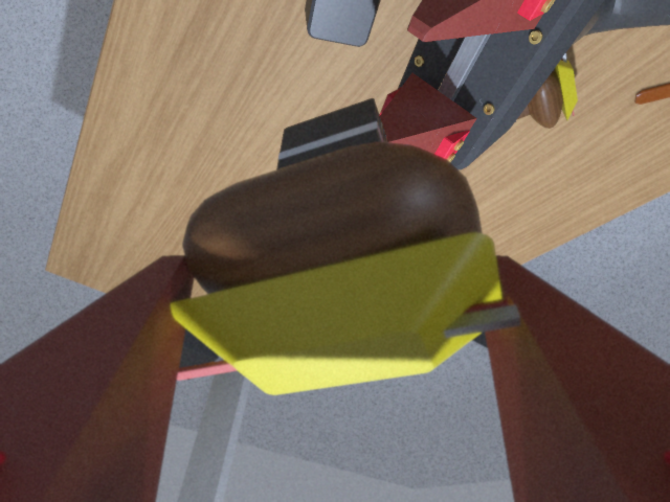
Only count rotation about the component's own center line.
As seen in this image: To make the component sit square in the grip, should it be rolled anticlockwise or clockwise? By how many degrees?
21° clockwise
